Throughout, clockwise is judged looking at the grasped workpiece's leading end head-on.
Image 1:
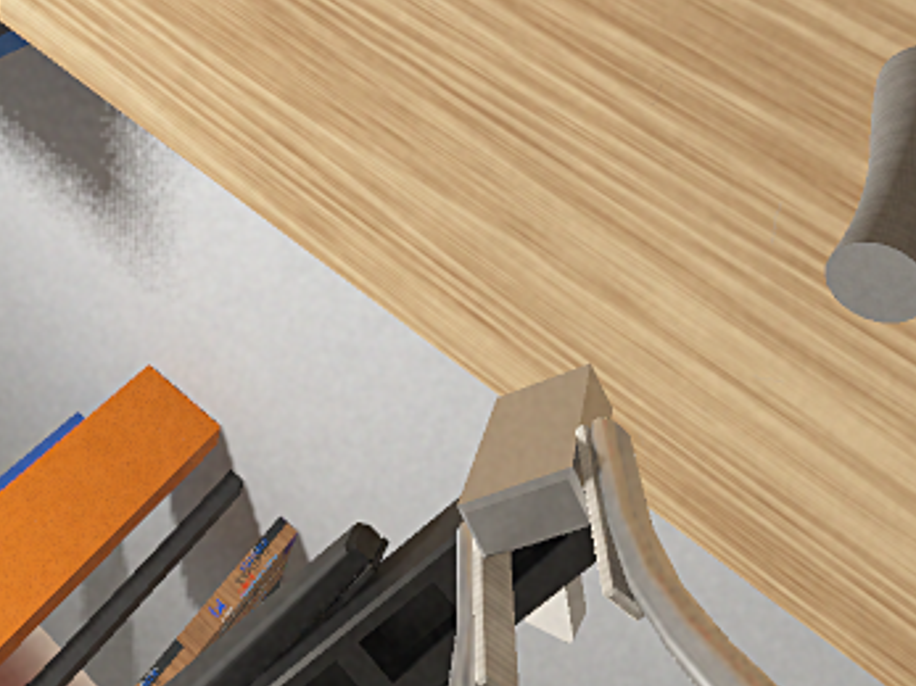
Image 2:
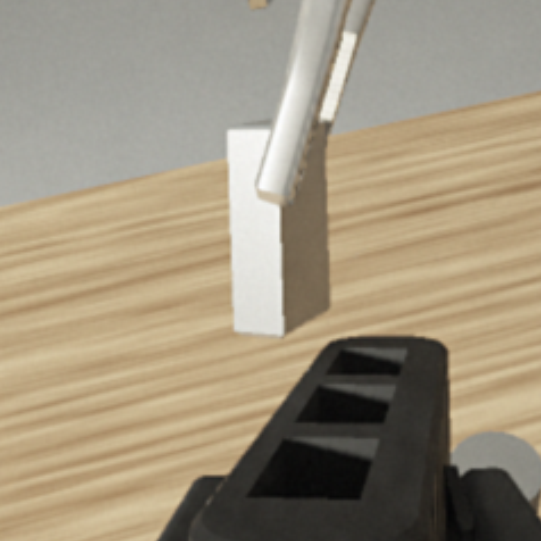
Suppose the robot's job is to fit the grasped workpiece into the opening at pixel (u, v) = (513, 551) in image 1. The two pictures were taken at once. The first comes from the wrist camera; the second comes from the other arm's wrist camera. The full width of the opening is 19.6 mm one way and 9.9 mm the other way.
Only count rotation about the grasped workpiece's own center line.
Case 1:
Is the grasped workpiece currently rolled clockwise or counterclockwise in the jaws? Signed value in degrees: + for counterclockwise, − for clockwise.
17
